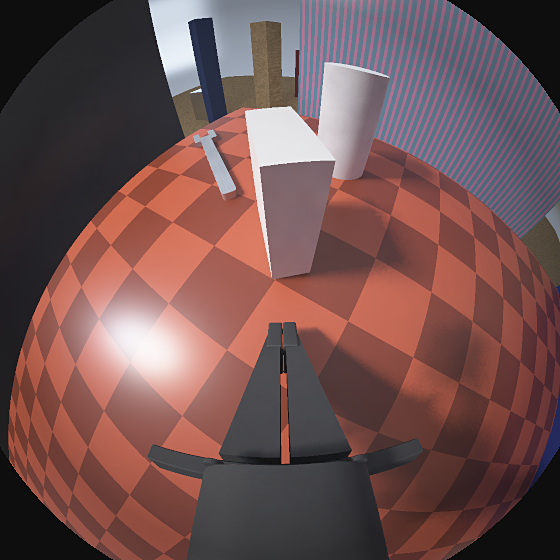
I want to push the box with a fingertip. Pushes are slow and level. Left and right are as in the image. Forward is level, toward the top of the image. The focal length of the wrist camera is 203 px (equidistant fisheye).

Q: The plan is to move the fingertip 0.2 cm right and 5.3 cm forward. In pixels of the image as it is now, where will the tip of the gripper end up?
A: (285, 255)

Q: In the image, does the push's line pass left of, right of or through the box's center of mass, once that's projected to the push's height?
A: Through it

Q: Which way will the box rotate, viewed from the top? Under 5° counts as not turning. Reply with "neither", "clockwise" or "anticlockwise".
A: neither
